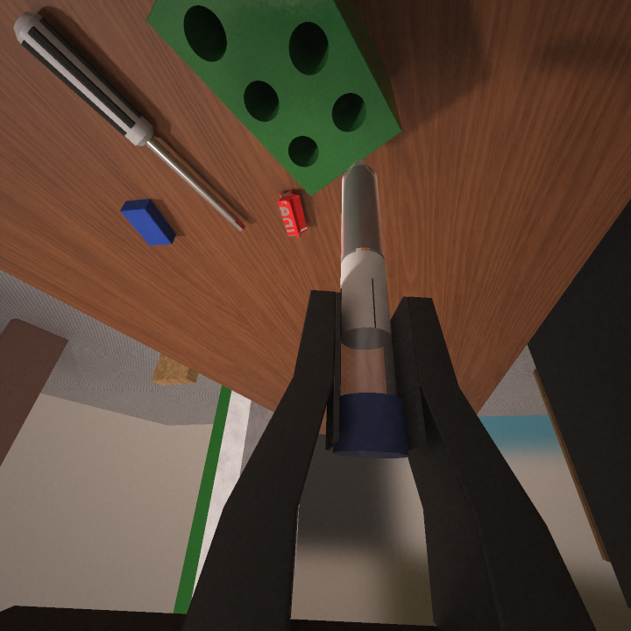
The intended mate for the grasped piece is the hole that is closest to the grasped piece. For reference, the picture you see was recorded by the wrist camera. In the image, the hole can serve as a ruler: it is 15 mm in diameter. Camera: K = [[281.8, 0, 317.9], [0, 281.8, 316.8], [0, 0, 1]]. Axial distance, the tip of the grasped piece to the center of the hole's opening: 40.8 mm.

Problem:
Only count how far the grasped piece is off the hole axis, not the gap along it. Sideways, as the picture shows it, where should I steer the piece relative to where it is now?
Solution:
Further left
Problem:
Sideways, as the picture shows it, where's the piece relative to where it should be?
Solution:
Too far right
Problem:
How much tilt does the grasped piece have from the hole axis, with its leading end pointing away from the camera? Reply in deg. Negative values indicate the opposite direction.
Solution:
0
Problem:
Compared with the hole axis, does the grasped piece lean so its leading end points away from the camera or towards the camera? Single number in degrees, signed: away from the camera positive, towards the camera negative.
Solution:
0
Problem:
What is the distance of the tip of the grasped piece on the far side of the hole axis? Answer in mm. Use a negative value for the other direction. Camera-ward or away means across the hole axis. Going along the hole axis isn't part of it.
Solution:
-1
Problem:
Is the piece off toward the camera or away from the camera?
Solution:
toward the camera
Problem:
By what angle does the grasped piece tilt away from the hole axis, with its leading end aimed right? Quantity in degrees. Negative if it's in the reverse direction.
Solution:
1
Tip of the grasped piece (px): (358, 163)
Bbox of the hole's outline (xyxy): [331, 92, 366, 132]
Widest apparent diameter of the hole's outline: 40 px
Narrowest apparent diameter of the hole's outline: 34 px
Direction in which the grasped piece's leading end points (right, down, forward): [0.05, -0.86, 0.50]
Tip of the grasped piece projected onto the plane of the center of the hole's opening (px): (354, 108)
